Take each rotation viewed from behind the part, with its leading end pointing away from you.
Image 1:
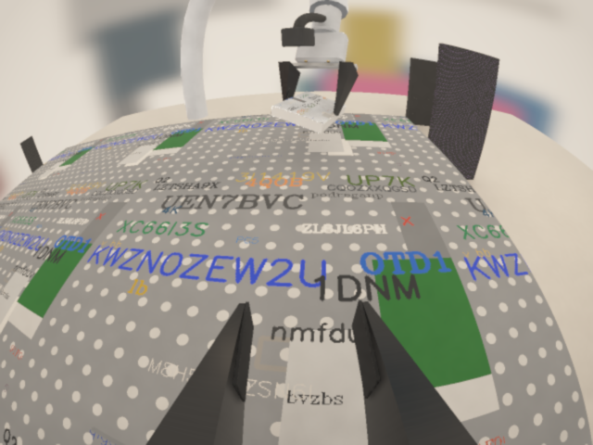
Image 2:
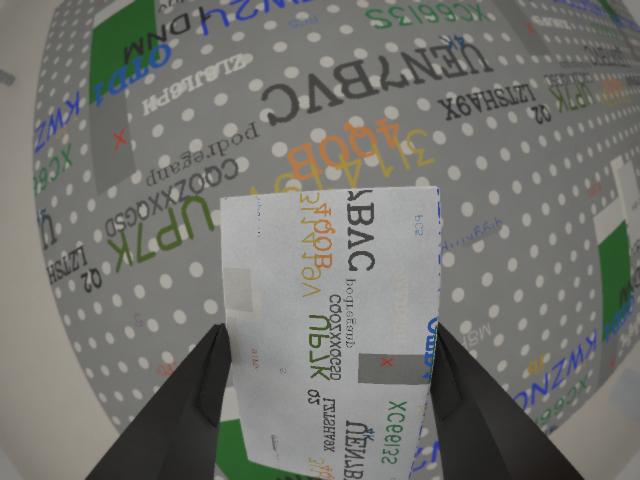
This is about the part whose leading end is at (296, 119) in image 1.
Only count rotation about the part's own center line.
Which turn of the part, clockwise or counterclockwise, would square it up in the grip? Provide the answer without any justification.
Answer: Clockwise
